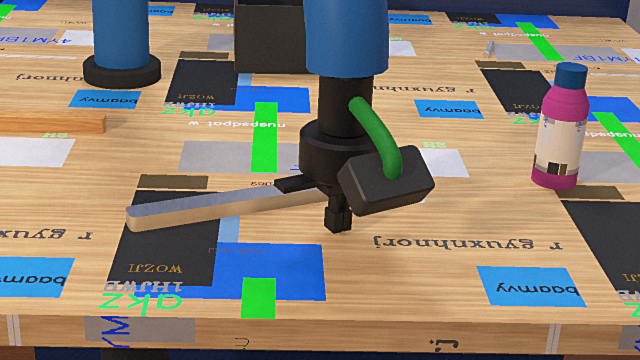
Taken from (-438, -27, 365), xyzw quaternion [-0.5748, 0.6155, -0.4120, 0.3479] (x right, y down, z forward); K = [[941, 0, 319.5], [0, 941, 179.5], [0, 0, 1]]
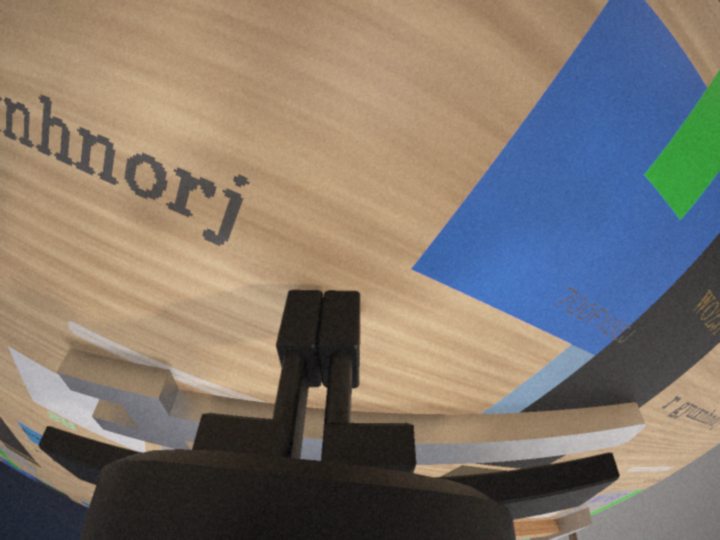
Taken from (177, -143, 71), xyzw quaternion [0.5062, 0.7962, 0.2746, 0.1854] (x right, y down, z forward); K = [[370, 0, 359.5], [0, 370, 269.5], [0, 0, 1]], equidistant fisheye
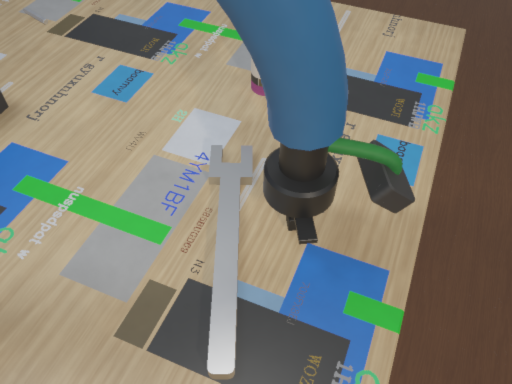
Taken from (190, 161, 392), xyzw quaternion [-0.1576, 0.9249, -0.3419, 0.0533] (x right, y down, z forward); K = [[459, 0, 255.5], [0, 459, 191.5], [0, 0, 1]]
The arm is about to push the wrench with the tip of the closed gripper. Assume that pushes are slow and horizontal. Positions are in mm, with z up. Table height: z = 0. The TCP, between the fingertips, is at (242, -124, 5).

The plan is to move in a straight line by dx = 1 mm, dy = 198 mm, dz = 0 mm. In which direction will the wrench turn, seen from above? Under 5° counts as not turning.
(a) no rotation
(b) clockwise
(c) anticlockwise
a
